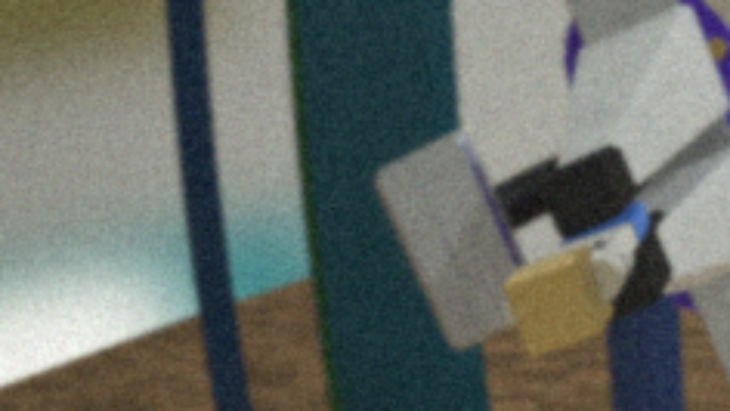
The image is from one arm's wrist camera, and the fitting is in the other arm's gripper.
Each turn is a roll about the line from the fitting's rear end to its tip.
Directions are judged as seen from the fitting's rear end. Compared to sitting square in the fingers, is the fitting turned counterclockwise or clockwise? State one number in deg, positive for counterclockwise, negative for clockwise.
5

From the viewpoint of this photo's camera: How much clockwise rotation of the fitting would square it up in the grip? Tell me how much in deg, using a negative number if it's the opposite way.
-5
